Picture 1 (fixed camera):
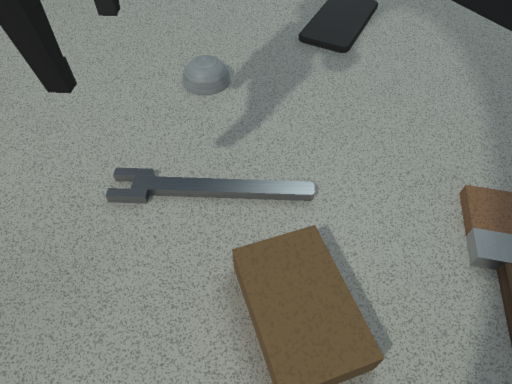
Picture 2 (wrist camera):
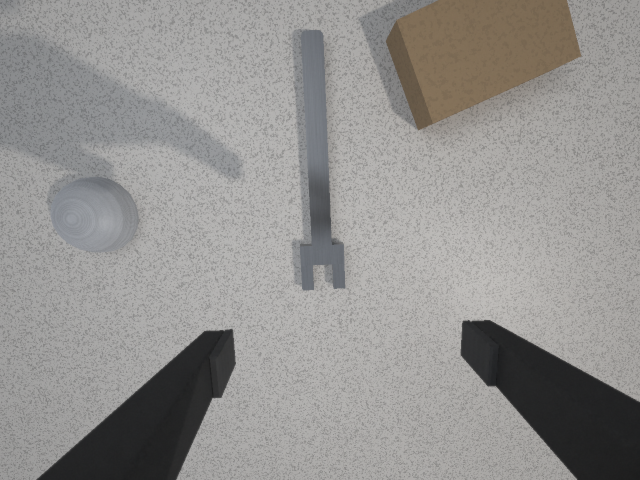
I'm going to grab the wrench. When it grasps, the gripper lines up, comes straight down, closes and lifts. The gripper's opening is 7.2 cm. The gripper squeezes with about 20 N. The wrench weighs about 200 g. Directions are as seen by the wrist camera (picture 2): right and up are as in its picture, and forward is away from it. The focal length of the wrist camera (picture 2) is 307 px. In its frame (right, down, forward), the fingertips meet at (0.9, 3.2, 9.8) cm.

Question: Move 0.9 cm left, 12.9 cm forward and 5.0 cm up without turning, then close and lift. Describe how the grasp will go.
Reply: It's held firmly, and lifts cleanly.

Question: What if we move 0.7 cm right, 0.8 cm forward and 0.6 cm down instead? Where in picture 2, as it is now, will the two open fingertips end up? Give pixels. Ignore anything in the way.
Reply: (262, 356) and (471, 347)

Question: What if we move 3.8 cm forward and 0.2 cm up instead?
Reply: (258, 312) and (421, 306)

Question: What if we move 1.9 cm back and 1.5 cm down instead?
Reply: (214, 432) and (494, 420)

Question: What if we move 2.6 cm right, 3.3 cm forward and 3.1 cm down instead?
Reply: (316, 393) and (485, 386)
